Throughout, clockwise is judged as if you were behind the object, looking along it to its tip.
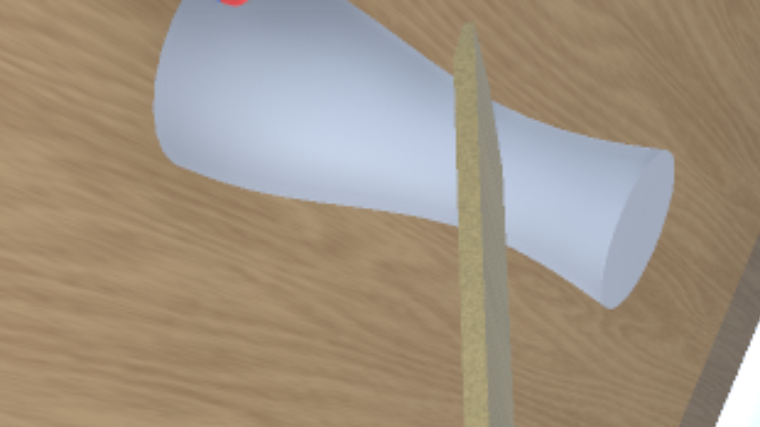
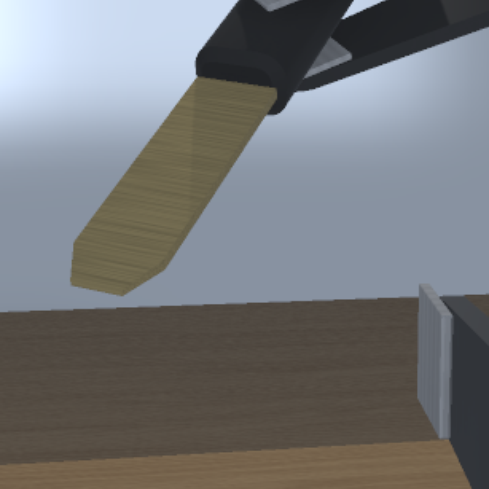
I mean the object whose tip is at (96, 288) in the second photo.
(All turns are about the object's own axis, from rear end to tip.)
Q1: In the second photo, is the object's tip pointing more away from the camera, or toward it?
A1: Toward
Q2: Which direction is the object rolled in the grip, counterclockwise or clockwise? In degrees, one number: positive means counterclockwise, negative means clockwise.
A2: 9
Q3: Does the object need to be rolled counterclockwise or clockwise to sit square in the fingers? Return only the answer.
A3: Clockwise
